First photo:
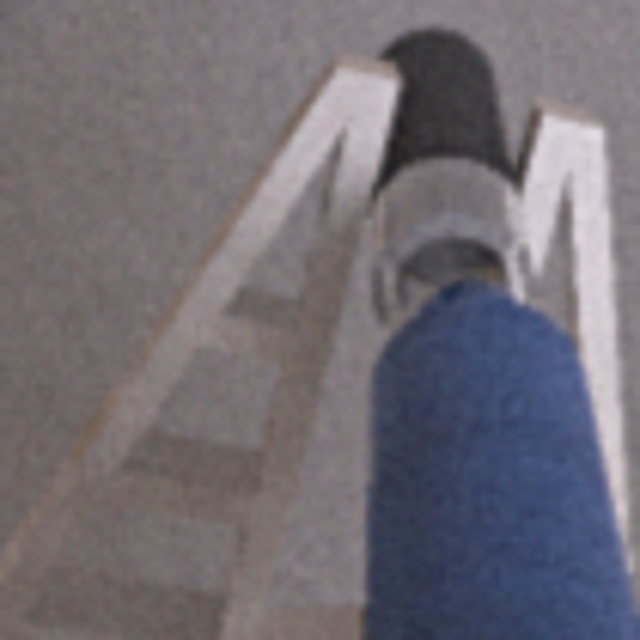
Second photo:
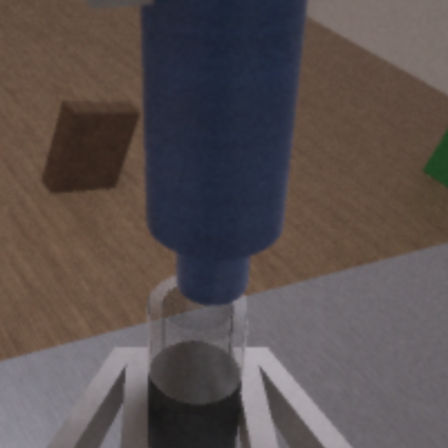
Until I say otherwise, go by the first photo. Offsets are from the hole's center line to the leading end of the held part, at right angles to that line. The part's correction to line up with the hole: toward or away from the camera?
Toward

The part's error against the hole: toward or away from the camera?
Away

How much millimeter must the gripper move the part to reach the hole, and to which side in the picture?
0.9 mm to the left

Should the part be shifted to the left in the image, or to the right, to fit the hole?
It should be shifted to the left.

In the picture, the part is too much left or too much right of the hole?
Too much right
